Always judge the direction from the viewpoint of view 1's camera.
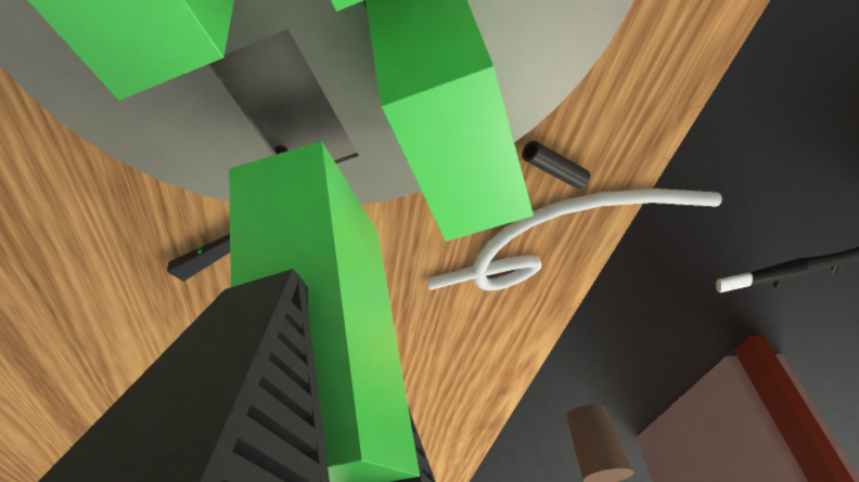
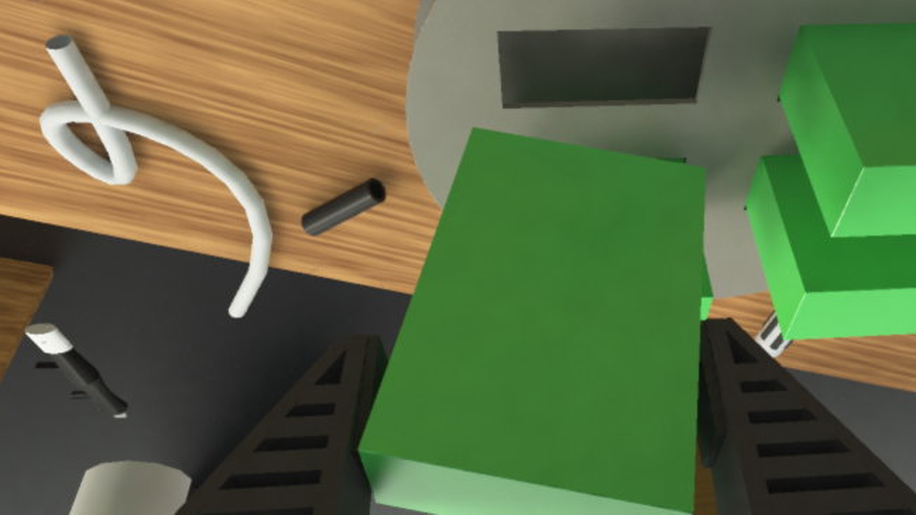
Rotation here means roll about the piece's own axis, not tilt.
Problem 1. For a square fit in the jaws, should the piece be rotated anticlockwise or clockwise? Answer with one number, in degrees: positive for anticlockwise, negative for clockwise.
4
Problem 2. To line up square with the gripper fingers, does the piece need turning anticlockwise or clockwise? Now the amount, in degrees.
Anticlockwise, 4°
